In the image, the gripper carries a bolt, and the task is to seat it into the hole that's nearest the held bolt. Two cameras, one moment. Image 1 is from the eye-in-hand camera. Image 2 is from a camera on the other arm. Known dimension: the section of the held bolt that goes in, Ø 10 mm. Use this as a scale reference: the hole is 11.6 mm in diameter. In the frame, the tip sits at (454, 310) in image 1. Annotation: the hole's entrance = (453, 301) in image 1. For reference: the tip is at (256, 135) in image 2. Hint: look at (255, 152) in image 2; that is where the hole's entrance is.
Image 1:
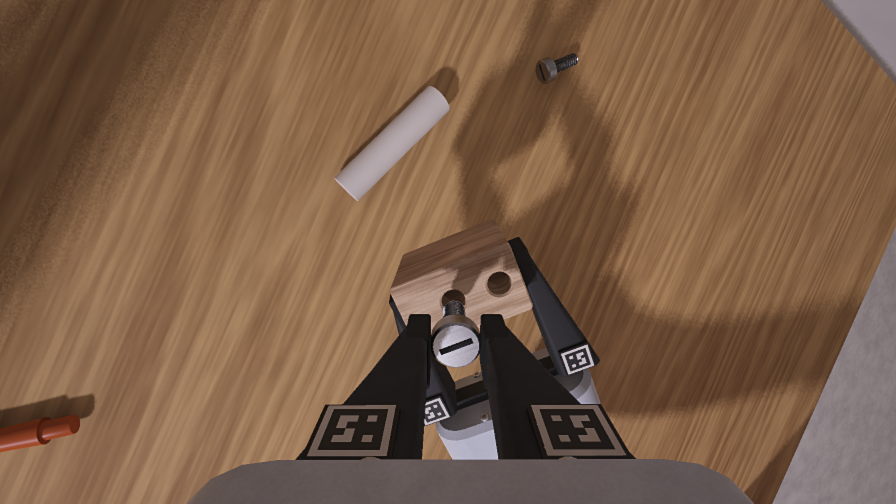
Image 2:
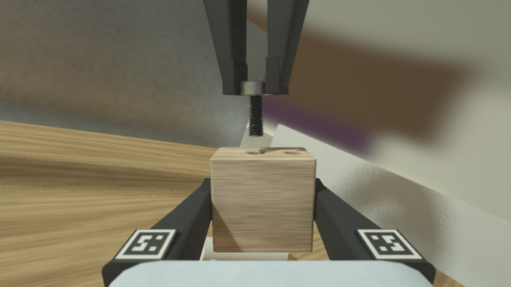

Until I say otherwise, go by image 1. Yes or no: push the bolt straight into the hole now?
Yes. It's lined up and straight, so guide it straight in.
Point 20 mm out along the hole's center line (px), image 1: (454, 319)
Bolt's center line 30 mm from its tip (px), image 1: (455, 342)
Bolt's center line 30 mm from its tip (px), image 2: (256, 86)
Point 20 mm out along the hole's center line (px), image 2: (255, 120)
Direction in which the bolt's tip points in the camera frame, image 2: [0.00, 0.99, 0.17]
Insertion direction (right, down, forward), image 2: [0.00, 0.99, 0.17]
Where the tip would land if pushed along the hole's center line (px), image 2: (256, 152)
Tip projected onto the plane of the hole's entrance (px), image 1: (453, 301)
